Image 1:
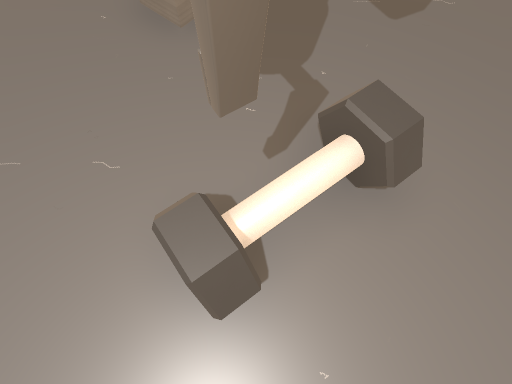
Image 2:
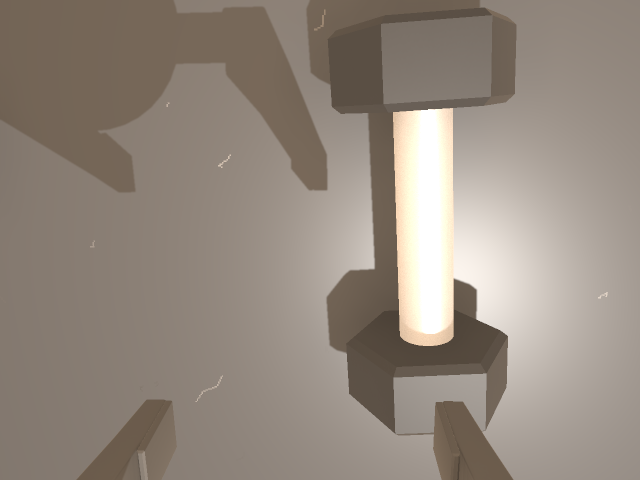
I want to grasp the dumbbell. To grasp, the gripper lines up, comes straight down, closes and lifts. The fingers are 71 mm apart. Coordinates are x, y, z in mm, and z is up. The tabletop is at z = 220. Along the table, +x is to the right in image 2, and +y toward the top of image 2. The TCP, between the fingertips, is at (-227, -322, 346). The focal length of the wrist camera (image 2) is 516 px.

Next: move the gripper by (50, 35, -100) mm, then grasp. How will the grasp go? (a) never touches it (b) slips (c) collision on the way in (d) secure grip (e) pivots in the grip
d

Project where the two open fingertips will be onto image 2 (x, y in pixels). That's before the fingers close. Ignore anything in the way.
(351, 220) and (513, 219)

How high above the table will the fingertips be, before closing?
26 mm

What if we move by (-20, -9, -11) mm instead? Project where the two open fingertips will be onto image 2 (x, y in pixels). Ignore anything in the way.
(122, 425) and (357, 426)

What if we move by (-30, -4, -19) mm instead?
(100, 397) and (325, 398)

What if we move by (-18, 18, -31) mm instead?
(144, 315) and (361, 315)

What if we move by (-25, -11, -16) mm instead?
(113, 421) and (340, 422)
